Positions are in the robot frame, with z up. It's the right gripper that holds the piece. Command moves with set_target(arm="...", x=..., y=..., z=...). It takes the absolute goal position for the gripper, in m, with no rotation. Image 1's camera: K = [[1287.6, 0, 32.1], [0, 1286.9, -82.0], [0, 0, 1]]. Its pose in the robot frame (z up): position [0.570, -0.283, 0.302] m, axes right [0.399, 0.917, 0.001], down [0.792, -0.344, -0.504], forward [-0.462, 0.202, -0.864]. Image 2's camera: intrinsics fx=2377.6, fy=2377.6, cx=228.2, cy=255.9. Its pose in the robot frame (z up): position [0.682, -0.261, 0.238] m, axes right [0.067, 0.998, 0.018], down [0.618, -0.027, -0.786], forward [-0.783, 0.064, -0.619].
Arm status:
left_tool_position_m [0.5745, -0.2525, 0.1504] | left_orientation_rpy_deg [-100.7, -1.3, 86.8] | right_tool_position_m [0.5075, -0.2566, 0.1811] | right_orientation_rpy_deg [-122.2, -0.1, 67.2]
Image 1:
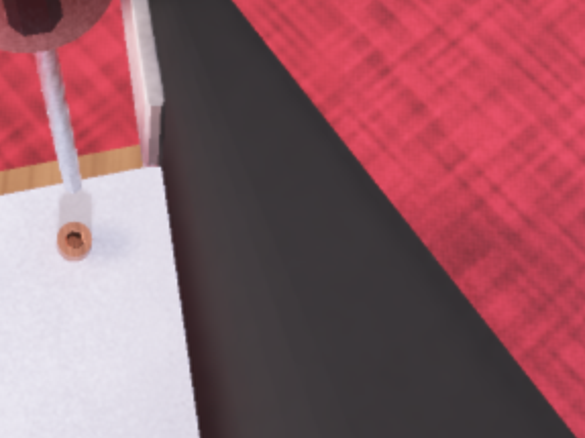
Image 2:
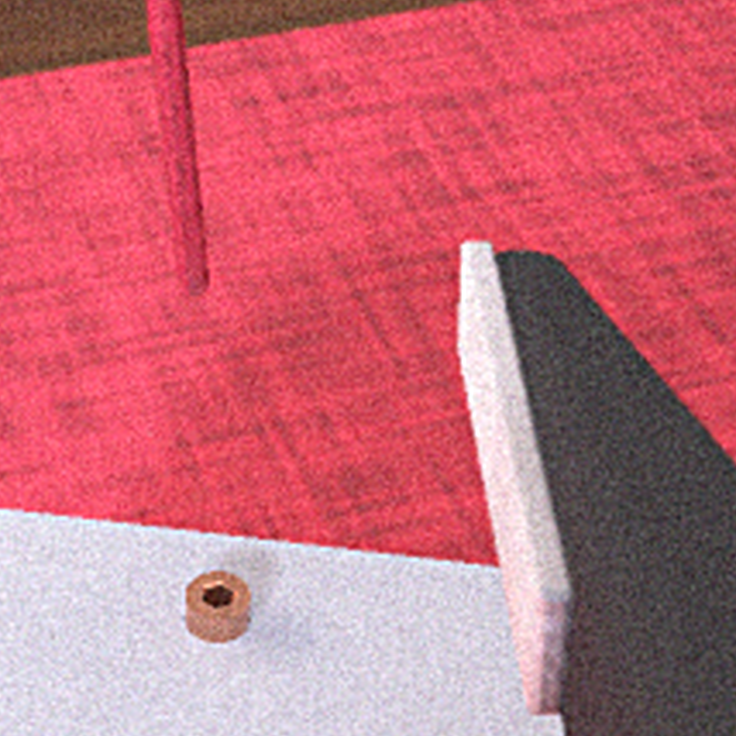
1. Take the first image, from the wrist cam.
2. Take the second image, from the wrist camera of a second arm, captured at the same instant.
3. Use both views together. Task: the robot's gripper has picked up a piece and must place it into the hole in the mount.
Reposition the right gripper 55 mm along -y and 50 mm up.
set_target(arm="right", x=0.5075, y=-0.3116, z=0.2311)

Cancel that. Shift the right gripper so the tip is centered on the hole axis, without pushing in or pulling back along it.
set_target(arm="right", x=0.5043, y=-0.2535, z=0.1811)
